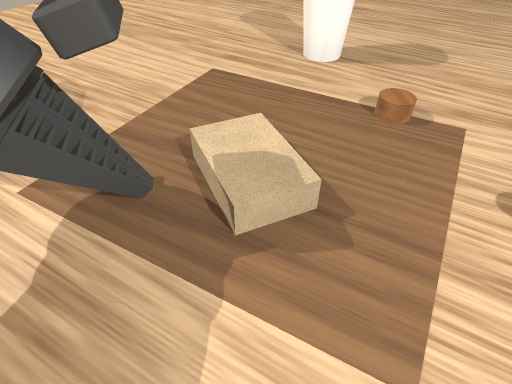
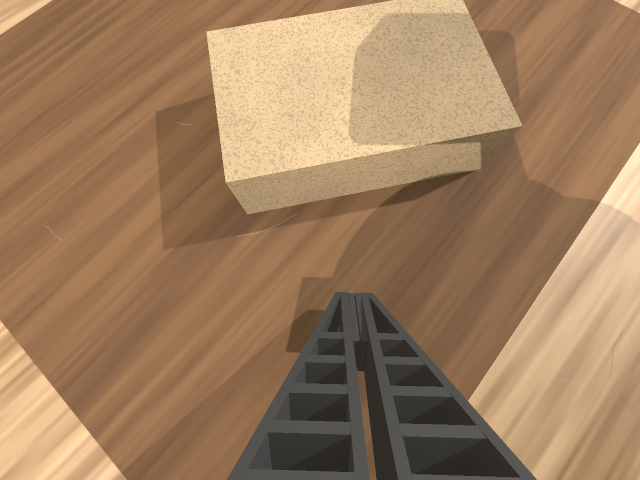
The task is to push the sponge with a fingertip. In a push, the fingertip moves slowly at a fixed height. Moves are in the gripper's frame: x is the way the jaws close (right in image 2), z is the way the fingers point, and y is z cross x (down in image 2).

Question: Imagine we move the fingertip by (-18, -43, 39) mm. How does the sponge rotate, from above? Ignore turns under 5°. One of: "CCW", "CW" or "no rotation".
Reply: CW
